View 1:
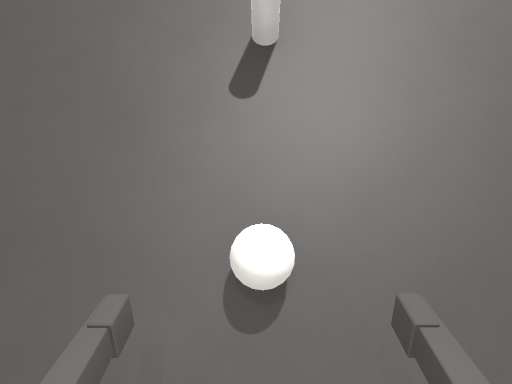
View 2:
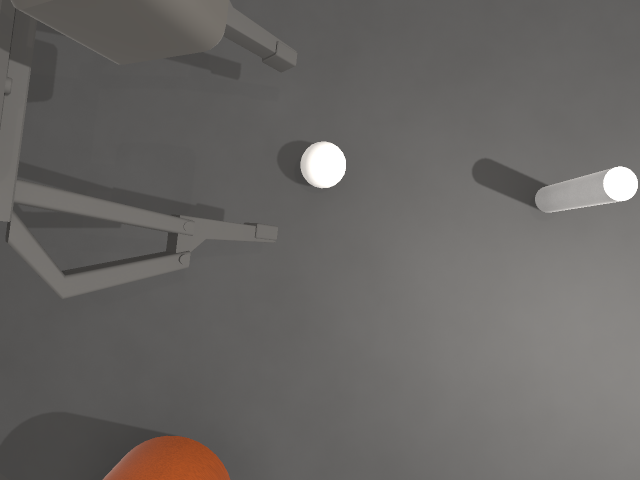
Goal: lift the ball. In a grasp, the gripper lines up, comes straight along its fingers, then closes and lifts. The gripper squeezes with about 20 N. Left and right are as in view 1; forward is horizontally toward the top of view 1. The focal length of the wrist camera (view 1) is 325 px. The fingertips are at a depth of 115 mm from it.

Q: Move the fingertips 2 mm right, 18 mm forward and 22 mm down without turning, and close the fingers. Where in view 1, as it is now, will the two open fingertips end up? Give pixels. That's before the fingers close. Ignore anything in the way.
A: (161, 270) and (372, 269)

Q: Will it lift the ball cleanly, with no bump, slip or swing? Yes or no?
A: No

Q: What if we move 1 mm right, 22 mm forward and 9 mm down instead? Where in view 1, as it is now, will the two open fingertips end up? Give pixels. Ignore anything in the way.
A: (150, 254) and (377, 253)

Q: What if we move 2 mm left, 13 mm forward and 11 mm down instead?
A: (143, 277) and (373, 276)
